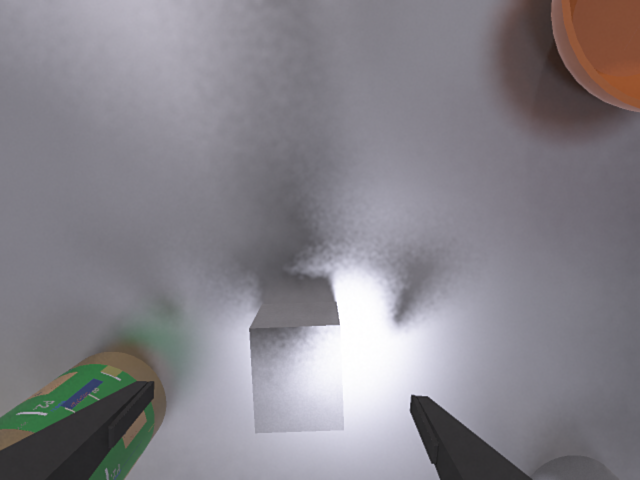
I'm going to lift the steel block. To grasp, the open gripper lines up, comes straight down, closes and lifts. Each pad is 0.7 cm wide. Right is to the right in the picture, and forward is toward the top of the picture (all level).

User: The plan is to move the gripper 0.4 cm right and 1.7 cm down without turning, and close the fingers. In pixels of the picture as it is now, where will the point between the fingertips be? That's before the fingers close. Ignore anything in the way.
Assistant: [296, 376]

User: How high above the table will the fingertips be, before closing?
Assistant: 3.0 cm

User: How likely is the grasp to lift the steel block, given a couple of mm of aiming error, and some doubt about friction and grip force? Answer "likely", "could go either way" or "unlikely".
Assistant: likely

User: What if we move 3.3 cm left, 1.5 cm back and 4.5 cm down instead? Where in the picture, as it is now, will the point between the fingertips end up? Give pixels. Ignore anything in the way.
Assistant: [223, 380]

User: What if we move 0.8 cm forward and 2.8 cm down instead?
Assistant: [288, 348]

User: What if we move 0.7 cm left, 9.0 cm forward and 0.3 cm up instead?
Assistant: [259, 153]

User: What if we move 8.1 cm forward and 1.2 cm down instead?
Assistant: [283, 181]

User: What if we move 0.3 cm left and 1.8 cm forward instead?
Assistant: [275, 350]

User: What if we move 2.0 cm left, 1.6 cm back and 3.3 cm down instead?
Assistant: [246, 393]

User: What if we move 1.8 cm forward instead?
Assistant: [282, 349]

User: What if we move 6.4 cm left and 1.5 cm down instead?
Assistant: [130, 378]
